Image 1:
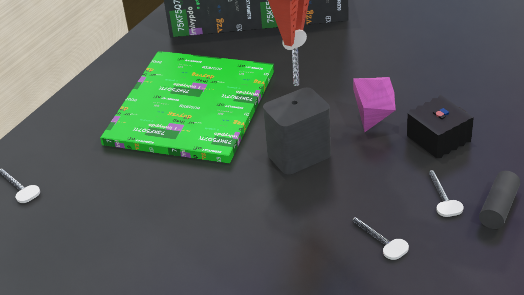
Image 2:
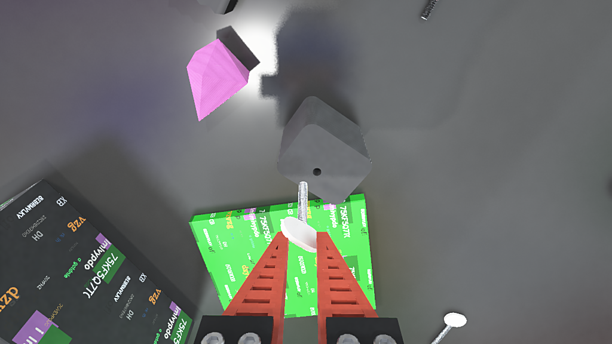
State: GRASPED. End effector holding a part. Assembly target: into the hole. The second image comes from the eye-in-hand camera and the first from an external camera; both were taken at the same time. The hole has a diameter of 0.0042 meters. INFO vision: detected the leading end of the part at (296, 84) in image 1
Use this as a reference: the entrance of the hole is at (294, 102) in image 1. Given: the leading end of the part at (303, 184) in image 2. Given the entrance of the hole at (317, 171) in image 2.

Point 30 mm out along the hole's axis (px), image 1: (292, 66)
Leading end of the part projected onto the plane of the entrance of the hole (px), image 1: (297, 97)
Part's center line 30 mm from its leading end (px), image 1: (294, 48)
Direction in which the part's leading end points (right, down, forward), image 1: [0.06, 0.76, 0.65]
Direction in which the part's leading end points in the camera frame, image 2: [0.01, -0.48, 0.88]
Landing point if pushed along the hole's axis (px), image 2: (303, 173)
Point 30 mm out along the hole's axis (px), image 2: (318, 207)
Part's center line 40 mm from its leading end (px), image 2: (301, 240)

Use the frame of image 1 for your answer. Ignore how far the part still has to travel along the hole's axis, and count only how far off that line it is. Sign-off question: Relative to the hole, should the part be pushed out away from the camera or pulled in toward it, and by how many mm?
In toward the camera, 6.2 mm

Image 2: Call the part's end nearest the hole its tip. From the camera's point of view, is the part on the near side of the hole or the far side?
The far side.

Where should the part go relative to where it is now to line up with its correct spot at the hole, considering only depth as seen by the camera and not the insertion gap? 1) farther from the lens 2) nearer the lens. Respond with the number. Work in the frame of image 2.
2
